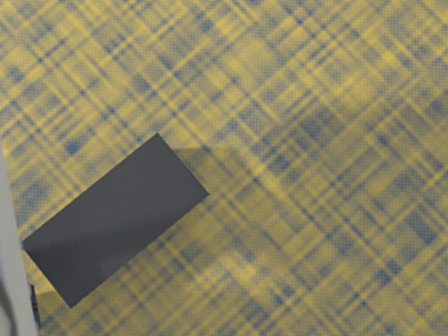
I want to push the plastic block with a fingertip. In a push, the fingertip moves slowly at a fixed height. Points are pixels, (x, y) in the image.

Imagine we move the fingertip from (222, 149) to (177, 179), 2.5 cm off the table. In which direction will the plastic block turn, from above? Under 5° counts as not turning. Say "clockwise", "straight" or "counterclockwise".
straight
